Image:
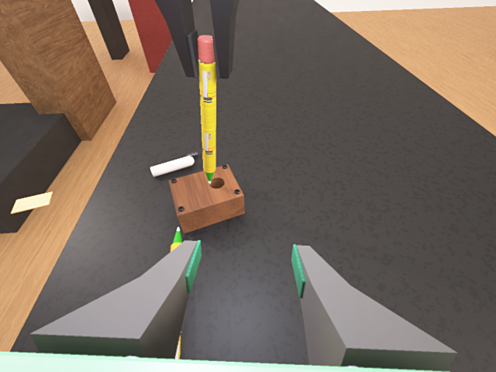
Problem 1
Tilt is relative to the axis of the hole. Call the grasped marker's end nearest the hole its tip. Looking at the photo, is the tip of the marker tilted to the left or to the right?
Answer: To the left.
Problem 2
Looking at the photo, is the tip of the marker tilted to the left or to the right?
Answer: To the left.
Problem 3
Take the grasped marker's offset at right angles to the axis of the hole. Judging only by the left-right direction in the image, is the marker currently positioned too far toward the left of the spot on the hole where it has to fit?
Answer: Yes
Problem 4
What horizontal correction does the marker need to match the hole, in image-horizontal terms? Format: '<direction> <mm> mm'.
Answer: right 8.0 mm
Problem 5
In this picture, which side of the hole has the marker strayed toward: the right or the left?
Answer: It has strayed toward the left.
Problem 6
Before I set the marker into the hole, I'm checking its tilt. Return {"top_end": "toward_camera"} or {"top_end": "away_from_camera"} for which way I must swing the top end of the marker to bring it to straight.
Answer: {"top_end": "away_from_camera"}
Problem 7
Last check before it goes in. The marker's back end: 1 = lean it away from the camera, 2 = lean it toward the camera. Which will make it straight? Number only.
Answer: 1
